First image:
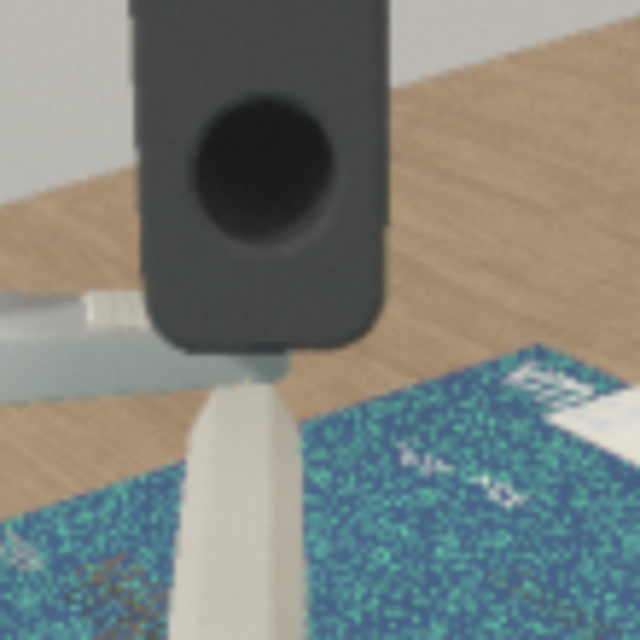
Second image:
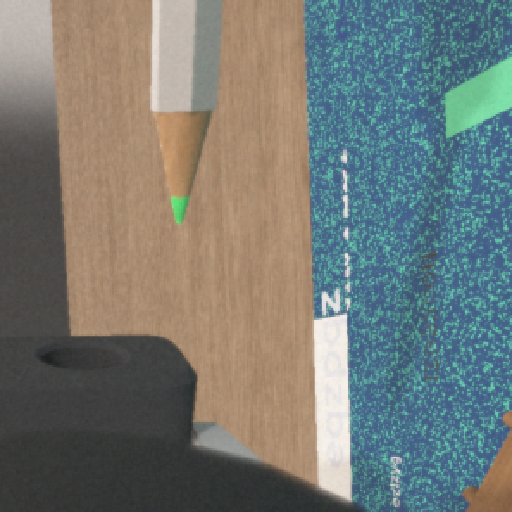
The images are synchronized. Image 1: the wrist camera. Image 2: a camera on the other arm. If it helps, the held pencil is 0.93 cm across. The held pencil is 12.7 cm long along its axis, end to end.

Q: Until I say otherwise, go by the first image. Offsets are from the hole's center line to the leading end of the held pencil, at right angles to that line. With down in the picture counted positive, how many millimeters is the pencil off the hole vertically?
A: 13.5 mm
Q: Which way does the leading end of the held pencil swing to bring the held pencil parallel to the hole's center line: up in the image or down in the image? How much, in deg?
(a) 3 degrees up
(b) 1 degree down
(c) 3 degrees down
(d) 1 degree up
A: a
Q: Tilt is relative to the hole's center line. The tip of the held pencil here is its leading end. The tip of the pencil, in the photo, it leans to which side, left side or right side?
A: right
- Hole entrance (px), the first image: [265, 176]
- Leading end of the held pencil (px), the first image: [246, 387]
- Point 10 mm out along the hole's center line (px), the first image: [269, 202]
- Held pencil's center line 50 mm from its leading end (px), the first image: [239, 568]
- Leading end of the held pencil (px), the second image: [179, 222]
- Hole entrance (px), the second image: [82, 354]
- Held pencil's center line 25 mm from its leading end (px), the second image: [186, 23]
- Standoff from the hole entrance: 20.4 mm
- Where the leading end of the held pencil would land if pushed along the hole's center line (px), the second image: [169, 357]
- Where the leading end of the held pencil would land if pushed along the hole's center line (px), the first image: [241, 322]
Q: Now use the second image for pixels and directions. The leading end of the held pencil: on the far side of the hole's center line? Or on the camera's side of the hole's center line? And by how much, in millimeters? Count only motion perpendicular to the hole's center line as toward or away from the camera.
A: Camera's side, 0.3 mm
